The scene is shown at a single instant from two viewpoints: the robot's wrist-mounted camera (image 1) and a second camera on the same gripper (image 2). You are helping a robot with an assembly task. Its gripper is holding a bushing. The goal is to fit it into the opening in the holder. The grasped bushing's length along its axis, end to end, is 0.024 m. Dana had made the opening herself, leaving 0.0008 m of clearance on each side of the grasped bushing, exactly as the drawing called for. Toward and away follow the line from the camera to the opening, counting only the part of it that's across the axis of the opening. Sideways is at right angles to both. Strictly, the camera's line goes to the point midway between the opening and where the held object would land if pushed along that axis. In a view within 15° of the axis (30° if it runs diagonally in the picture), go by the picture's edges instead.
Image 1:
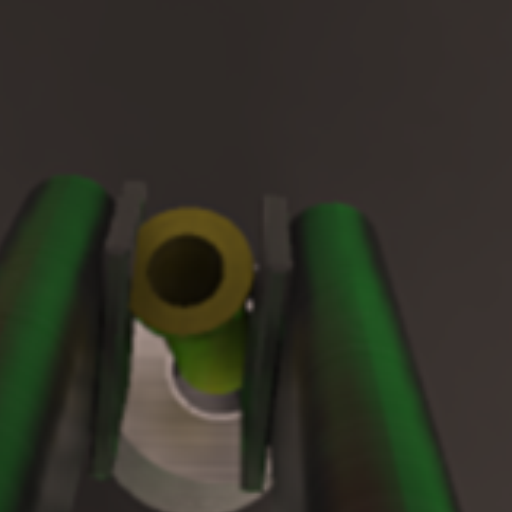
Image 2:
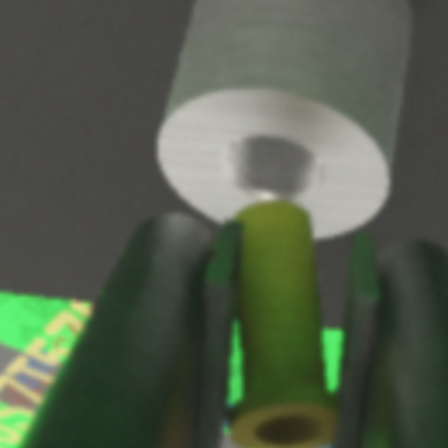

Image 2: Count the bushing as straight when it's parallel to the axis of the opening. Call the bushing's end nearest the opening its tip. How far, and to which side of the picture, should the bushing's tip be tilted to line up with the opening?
13.5° to the right

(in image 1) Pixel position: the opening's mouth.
x=219, y=368

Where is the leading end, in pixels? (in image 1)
x=217, y=354

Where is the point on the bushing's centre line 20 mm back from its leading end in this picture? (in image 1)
x=191, y=285

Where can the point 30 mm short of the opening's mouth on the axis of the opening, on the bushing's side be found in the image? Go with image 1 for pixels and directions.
x=262, y=275

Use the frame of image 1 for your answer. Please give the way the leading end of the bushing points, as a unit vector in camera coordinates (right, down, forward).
[0.09, 0.30, 0.95]

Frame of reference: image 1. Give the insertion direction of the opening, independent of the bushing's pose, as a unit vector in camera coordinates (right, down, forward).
[-0.15, 0.27, 0.95]

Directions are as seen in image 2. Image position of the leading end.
x=271, y=224

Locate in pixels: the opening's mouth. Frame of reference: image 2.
x=273, y=170

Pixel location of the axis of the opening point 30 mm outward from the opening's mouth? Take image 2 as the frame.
x=220, y=420

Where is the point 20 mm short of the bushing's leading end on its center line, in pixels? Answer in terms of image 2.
x=286, y=397

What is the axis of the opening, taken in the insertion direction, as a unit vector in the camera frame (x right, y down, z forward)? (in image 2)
[0.14, -0.87, 0.48]

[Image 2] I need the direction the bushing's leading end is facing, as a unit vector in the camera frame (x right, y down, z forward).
[-0.10, -0.88, 0.46]

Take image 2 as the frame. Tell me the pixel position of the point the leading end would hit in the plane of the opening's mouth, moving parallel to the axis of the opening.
x=282, y=168

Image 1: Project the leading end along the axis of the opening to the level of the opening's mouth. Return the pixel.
x=209, y=372

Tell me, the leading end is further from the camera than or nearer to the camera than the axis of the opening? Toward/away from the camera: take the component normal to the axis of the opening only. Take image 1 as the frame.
Nearer
